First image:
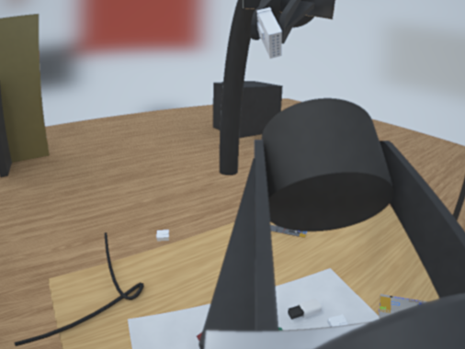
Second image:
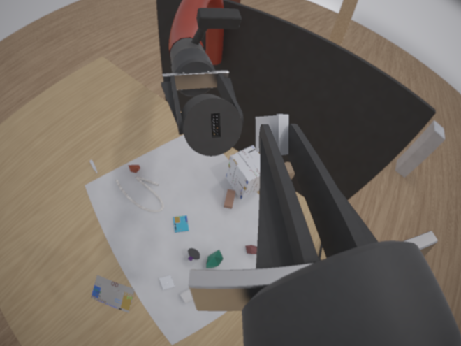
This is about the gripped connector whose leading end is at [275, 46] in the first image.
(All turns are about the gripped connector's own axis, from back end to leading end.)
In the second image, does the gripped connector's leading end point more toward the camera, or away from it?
away
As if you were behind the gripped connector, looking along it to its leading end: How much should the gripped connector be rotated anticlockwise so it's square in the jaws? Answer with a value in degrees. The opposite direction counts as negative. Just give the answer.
0
